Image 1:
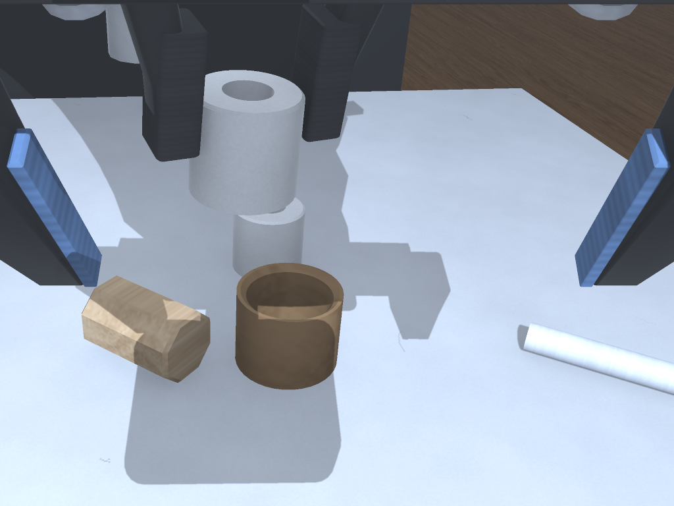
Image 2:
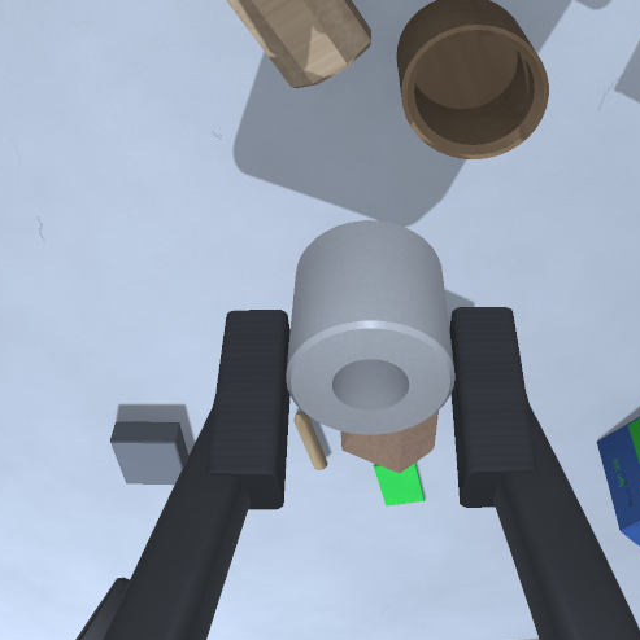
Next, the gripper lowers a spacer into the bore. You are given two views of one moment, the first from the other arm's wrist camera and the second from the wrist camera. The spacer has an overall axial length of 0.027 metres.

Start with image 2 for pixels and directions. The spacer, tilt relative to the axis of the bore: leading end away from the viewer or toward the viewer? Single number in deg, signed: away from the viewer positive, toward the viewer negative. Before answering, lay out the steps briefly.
If it were straight, the spacer would be seen about 37° from end-on
It's seen about 40° from end-on
Its back end leans 40 - 37 = 3° away from the viewer, so its leading end points toward the viewer
Answer: -3
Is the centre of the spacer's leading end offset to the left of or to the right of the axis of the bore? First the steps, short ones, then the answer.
Leading end at (369, 280), bore at (476, 94)
Gap along the axis ≈ 50.4 mm
Pushed straight in, it lands at (367, 160)
Its miss has a component of 118.3 px to the left
Scale that way ≈ 4.12 px/mm
Offset = 118.3 / 4.12 = 28.7 mm
Answer: Left
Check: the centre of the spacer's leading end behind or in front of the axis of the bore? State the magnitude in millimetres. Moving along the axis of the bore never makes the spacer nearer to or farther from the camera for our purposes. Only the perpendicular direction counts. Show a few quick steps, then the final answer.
Image 2: leading end at (369, 280), bore at (476, 94)
Image 1: leading end at (242, 187), bore at (290, 290)
Let g be the gap along the axis, d the offset away from image 2's camera, and s the offset to the right in image 2
s ≈ -28.7 mm
In image 2 it looks 27.1 mm out along the axis: 0.4 g + 0.9 d + 0.18 s = 27.1
In image 1 it looks 26.6 mm out along the axis: 0.84 g - 0.43 d + 0.34 s = 26.6
Solving: g = 50.2 mm, d = 13.5 mm
Answer: 13.5 mm behind
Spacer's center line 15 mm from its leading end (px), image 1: (245, 136)
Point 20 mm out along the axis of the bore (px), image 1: (293, 238)
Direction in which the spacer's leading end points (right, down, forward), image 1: [-0.11, 0.83, 0.55]
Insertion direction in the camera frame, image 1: [-0.08, 0.86, 0.50]
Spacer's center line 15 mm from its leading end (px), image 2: (370, 334)
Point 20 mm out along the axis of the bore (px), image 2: (488, 129)
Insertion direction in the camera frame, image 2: [0.01, -0.69, 0.72]
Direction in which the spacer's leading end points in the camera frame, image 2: [0.01, -0.74, 0.68]
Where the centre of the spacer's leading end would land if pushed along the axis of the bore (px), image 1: (239, 339)
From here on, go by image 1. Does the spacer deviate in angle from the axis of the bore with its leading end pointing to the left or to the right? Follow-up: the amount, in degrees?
2° left
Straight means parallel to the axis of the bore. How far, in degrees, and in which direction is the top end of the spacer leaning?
2° to the right
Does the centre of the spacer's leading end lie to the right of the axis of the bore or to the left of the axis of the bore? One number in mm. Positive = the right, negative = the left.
-15.4
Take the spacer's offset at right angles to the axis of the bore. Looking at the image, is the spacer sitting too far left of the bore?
Yes
